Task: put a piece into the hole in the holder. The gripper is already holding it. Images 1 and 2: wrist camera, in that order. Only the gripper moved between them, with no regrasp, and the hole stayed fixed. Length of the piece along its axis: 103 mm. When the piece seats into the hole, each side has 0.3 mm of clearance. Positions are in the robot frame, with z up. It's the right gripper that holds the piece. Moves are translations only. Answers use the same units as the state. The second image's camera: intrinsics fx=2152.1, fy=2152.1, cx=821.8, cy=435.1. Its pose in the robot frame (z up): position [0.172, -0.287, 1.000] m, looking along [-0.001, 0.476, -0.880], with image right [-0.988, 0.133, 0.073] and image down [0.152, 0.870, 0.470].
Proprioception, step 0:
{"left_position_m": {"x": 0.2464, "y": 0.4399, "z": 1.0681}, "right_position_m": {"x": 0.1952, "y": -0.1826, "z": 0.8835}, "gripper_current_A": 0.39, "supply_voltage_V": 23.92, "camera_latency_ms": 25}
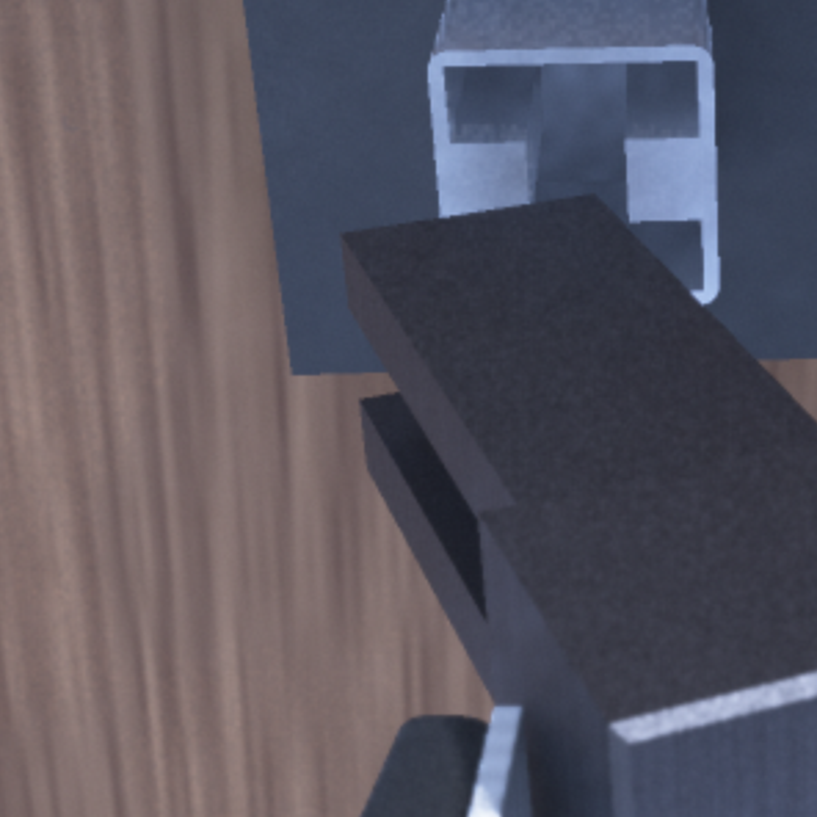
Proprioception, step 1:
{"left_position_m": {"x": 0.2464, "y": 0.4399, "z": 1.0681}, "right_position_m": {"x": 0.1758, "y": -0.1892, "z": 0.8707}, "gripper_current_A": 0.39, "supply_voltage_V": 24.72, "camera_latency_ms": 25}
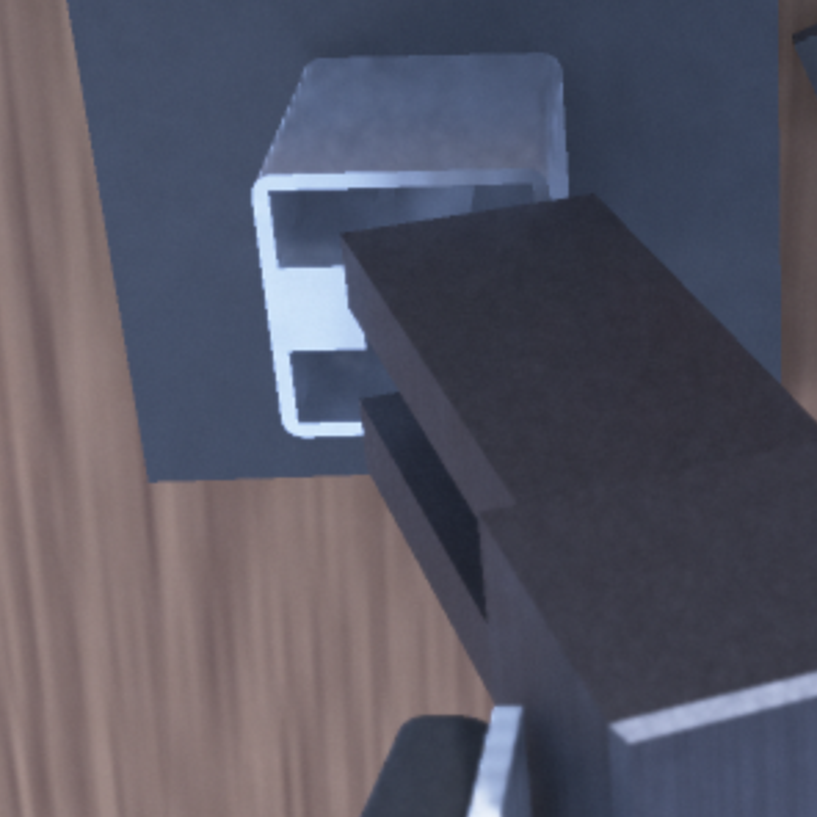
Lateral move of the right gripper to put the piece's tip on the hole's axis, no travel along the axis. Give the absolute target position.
{"x": 0.1834, "y": -0.1907, "z": 0.8707}

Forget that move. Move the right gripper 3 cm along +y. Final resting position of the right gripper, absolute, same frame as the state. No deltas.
{"x": 0.1758, "y": -0.1592, "z": 0.8707}
